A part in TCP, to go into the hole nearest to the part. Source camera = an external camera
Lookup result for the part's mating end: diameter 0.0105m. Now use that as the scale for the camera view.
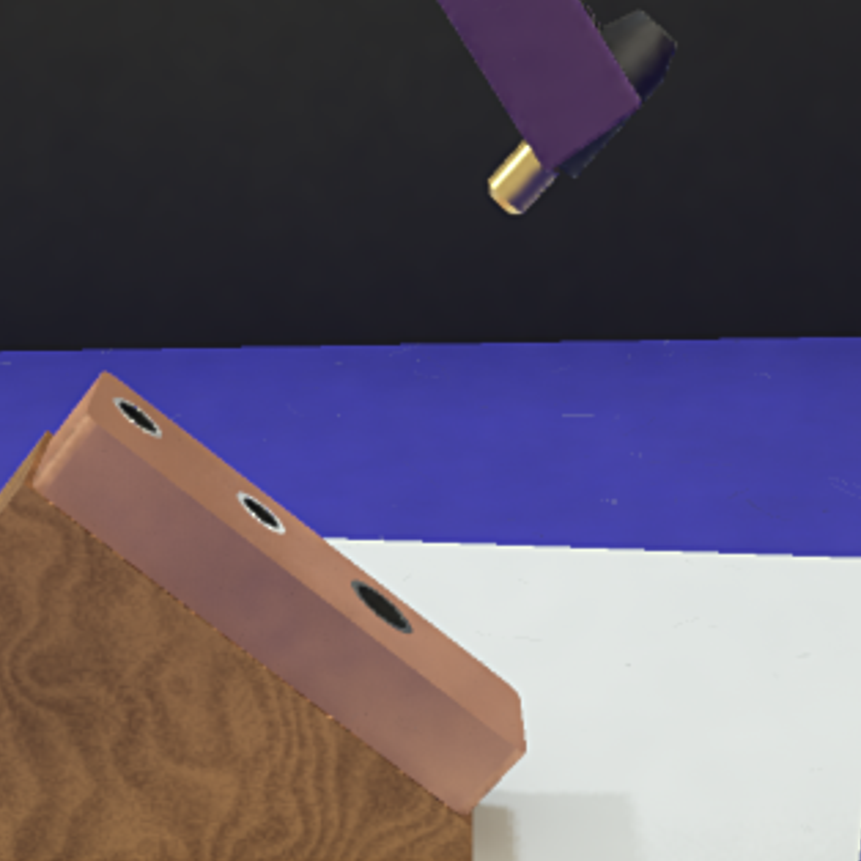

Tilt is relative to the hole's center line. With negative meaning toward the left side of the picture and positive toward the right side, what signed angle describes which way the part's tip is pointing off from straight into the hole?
-3°
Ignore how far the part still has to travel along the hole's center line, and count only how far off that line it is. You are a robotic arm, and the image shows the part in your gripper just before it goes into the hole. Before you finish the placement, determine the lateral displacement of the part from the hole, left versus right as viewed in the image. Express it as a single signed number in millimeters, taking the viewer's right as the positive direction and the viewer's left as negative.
-2.9 mm
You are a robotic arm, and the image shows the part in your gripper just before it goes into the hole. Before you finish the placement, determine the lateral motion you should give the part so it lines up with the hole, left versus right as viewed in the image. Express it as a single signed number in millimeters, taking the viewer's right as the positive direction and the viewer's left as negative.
+2.9 mm
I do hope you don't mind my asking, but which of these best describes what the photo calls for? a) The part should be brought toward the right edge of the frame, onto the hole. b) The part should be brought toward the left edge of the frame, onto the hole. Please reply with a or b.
a
